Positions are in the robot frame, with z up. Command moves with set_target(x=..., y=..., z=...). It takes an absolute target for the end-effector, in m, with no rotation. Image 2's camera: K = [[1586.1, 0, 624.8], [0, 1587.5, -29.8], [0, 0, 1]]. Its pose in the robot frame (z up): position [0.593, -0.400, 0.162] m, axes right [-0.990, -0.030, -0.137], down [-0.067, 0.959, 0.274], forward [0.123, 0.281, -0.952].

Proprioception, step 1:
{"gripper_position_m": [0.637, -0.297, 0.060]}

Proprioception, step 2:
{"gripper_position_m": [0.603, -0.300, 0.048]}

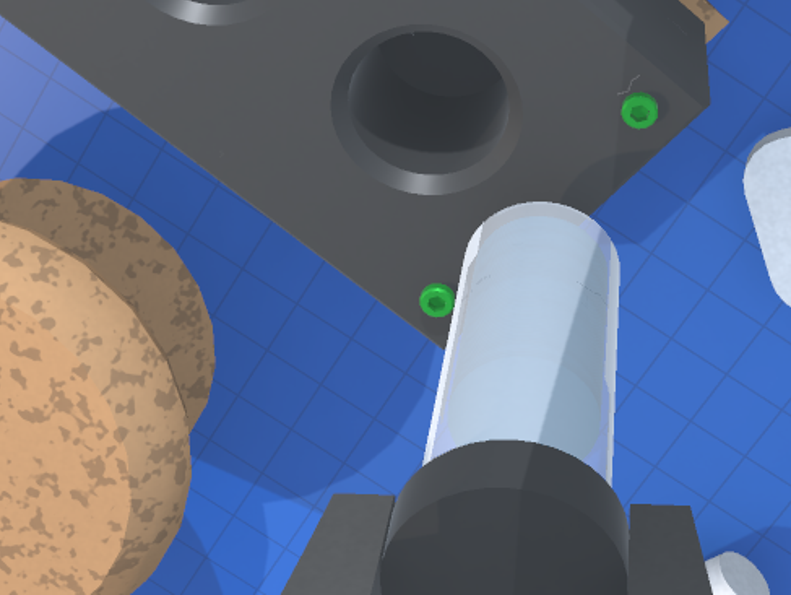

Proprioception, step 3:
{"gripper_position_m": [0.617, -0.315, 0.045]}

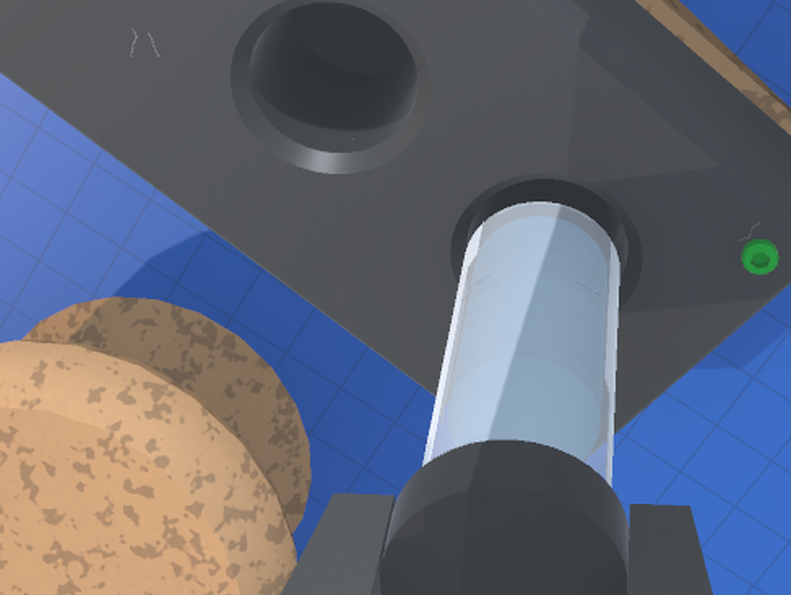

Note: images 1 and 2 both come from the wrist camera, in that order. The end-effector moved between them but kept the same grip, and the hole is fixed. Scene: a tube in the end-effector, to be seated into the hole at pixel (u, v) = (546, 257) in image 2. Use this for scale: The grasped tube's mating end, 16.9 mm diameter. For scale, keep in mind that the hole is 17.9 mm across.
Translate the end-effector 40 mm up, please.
set_target(x=0.617, y=-0.315, z=0.085)
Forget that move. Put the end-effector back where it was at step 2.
set_target(x=0.603, y=-0.300, z=0.048)
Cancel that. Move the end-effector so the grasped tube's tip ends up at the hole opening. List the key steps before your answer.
Now at [0.617, -0.315, 0.045]
Move by [0.000, 0.000, -0.001]
x: 0.617 + 0.000 = 0.617
y: -0.315 + 0.000 = -0.315
z: 0.045 - 0.001 = 0.044
Answer: set_target(x=0.617, y=-0.315, z=0.044)
